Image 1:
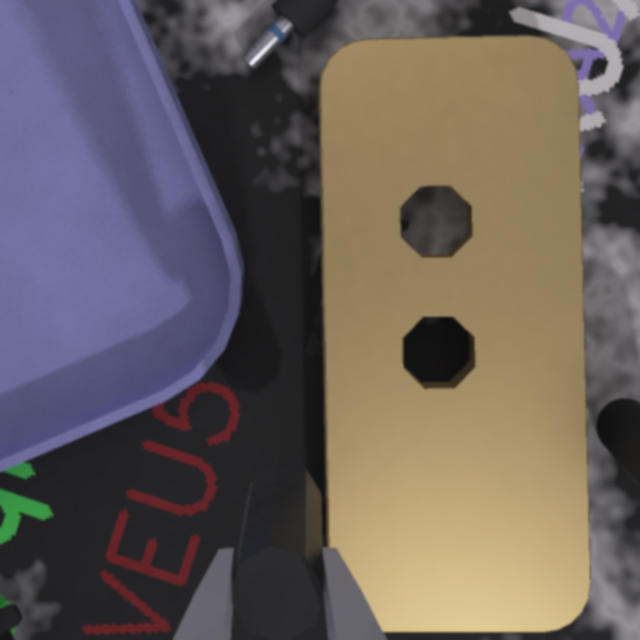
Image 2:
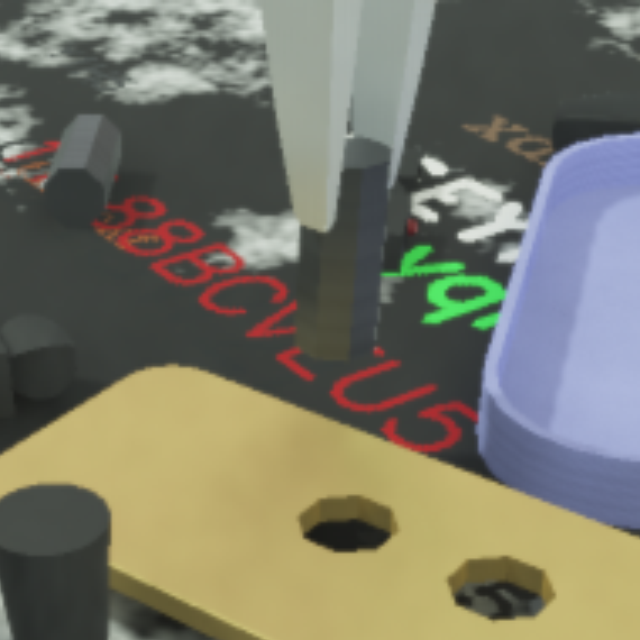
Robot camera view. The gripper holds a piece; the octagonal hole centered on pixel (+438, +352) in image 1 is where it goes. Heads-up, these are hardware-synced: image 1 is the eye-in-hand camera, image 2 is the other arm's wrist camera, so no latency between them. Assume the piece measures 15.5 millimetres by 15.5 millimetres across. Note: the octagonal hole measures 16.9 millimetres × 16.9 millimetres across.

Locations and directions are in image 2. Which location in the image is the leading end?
(335, 341)
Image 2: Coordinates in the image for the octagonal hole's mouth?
(348, 523)
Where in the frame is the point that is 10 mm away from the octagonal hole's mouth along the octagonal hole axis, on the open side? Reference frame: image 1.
(448, 364)
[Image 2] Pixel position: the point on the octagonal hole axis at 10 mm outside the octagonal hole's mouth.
(350, 474)
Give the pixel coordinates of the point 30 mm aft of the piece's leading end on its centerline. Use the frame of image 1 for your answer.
(278, 573)
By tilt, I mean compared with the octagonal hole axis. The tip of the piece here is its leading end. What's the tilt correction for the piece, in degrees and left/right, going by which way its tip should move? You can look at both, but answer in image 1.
2° left
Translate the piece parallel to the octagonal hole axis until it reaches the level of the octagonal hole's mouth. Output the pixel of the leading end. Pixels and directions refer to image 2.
(333, 386)
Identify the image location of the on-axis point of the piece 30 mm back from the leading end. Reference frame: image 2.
(345, 187)
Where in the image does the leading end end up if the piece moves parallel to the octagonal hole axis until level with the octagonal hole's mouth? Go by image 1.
(283, 478)
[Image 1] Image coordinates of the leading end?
(283, 497)
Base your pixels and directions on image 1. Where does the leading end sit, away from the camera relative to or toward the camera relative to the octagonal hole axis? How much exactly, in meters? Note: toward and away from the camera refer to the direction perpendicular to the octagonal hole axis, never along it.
Away, 0.0177 m
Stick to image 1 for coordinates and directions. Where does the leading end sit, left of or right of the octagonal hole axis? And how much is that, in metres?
Left, 0.0438 m
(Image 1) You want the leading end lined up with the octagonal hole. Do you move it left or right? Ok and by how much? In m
Right, 0.0438 m
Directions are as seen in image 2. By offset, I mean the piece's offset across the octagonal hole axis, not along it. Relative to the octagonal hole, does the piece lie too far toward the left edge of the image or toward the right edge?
It lies too far toward the left edge.
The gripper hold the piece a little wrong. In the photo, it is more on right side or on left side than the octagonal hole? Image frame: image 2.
Left side
